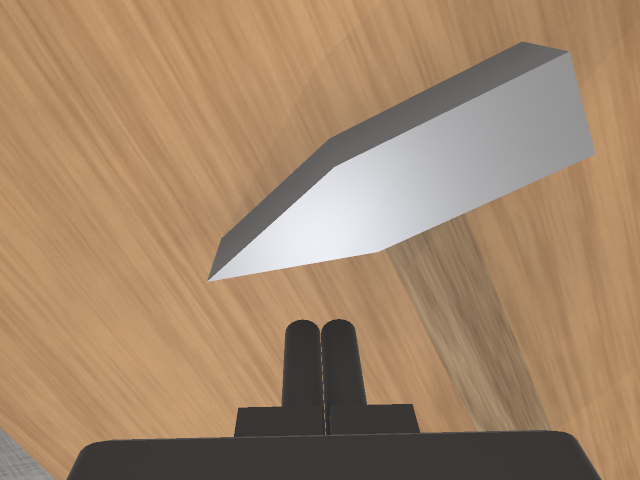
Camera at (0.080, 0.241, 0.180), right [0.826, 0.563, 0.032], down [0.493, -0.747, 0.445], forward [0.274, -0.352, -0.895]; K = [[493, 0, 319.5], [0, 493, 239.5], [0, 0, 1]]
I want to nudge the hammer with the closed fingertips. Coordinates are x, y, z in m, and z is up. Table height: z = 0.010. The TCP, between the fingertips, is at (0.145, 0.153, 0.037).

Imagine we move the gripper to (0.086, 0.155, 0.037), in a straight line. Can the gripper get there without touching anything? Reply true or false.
false

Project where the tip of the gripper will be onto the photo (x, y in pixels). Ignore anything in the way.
(173, 249)

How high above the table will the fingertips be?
0.027 m

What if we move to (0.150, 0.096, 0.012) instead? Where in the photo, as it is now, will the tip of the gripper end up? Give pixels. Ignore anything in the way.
(255, 391)

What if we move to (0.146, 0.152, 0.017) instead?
(317, 305)

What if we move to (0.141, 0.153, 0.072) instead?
(310, 400)

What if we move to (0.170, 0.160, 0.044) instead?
(388, 364)

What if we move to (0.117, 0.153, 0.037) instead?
(253, 298)

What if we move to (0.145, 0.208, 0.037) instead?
(416, 218)
